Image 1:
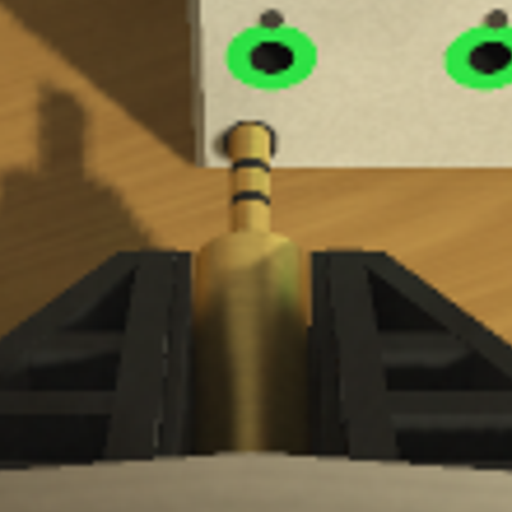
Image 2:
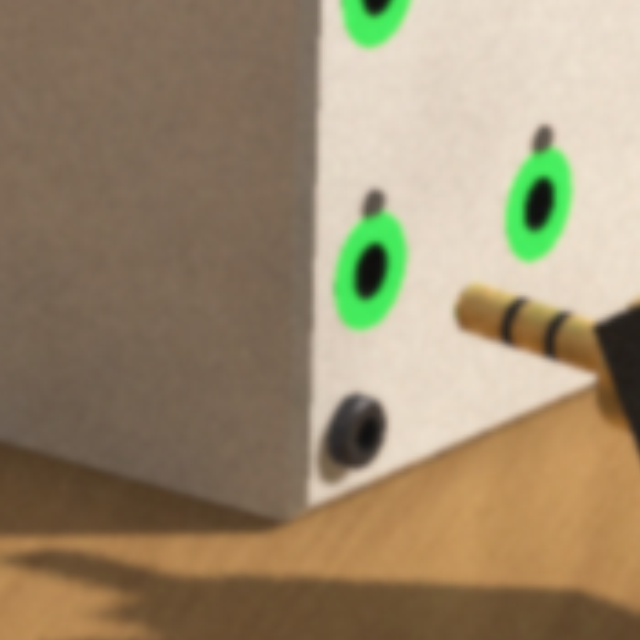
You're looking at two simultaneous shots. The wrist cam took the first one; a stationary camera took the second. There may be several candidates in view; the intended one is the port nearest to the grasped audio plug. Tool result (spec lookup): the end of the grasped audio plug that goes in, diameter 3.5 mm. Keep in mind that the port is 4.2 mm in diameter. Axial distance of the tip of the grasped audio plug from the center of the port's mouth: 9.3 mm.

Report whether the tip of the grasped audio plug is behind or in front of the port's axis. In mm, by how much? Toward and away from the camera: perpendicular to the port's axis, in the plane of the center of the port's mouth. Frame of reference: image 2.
1.9 mm in front
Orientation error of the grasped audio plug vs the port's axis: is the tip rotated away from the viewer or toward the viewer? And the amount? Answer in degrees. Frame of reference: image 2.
2° toward
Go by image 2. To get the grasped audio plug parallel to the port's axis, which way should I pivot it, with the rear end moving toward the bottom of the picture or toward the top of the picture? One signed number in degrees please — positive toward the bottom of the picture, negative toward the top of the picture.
-3
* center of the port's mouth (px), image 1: [271, 57]
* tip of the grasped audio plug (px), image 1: [249, 132]
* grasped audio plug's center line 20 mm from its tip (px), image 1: [250, 323]
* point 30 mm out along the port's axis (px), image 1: [274, 323]
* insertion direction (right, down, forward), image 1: [0.00, -0.83, 0.55]
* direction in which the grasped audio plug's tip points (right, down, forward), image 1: [-0.01, -0.86, 0.50]
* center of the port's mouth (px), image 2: [370, 271]
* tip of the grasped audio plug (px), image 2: [463, 305]
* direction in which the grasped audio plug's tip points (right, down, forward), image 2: [-0.84, -0.28, 0.46]
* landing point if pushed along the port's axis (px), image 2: [352, 276]
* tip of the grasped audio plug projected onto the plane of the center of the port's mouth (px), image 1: [249, 56]
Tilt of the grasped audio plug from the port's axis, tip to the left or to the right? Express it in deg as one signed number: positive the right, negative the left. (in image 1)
0
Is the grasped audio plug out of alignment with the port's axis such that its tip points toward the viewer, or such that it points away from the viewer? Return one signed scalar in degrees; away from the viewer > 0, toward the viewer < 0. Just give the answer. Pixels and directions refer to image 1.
-3
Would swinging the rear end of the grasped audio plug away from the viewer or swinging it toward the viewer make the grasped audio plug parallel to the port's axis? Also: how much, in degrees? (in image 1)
3° toward
